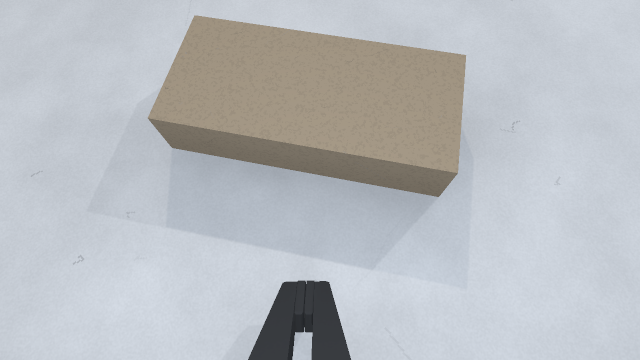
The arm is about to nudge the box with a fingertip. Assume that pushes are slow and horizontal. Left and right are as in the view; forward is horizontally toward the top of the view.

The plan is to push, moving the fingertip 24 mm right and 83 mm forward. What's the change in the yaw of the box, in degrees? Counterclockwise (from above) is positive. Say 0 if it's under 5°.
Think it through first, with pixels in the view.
The push goes from (306, 288) to (371, 64).
In the view, it goes mostly up.
The center of mass is at (313, 103).
The push's line passes right of the center of mass.
Pushing up, right of the center of mass, turns it counterclockwise.
Answer: 46
